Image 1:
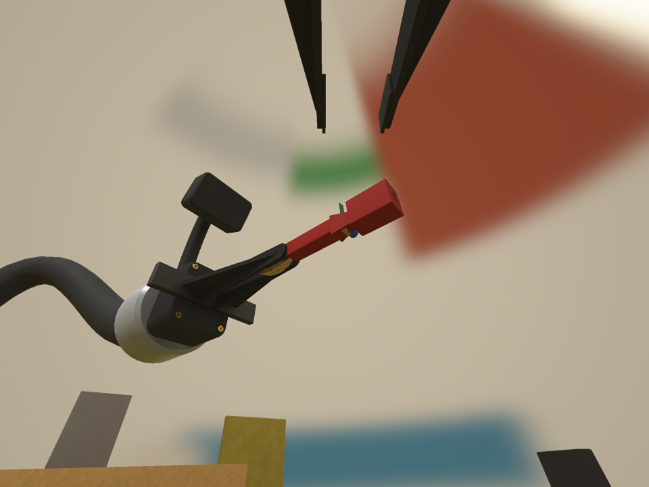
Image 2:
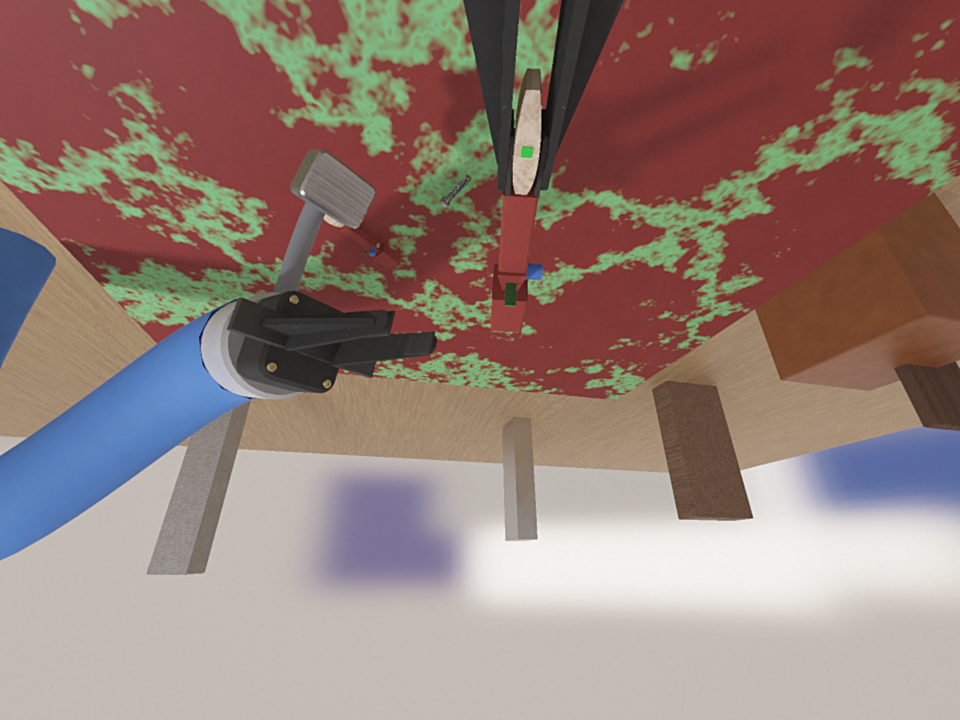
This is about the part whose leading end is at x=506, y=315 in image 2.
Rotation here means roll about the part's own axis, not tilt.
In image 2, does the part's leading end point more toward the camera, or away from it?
Away
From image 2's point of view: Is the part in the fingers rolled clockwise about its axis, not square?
Yes
